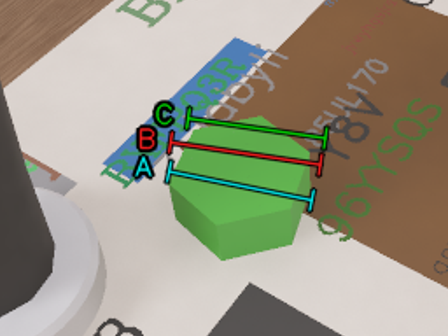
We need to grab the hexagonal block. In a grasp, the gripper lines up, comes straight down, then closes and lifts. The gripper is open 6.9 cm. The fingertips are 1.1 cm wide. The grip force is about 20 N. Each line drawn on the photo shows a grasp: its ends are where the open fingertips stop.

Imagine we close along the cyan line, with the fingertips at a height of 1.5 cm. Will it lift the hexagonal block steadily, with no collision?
Yes
